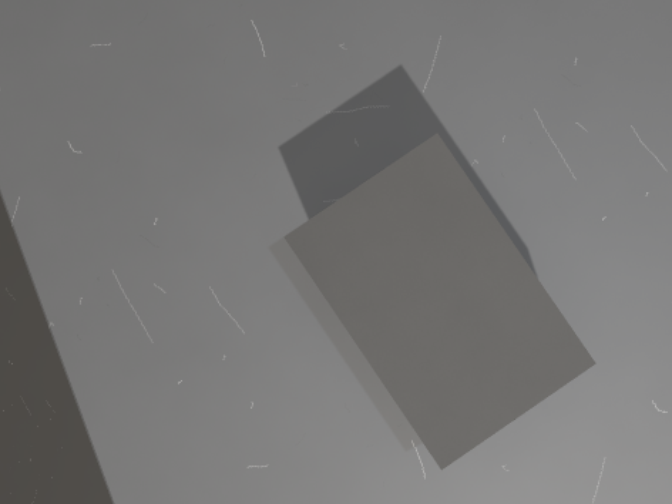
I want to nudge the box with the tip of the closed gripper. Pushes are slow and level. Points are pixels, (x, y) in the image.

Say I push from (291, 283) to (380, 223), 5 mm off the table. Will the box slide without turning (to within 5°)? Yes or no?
No
